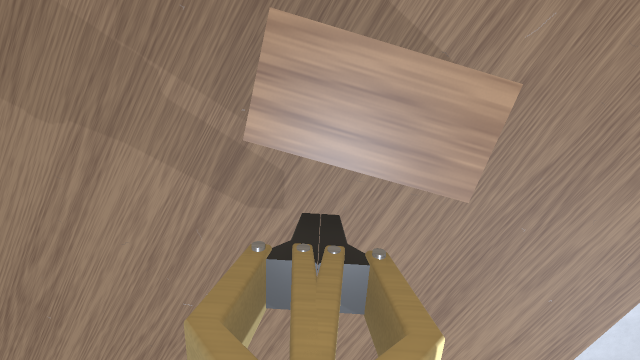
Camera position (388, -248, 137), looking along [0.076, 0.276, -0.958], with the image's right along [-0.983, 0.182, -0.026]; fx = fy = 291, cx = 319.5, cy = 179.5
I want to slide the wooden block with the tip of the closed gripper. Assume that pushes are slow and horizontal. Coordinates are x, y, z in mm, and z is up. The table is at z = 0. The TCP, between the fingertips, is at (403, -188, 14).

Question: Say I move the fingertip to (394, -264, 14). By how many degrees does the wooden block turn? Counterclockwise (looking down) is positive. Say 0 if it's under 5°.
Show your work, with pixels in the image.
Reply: The push goes from (319, 233) to (307, 55).
In the image, it goes mostly up.
The center of mass is at (371, 110).
The push's line passes left of the center of mass.
Pushing up, left of the center of mass, turns it clockwise.
Answer: -45

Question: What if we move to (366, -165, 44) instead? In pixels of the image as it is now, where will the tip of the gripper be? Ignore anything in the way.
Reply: (423, 307)

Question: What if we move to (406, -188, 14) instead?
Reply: (312, 234)
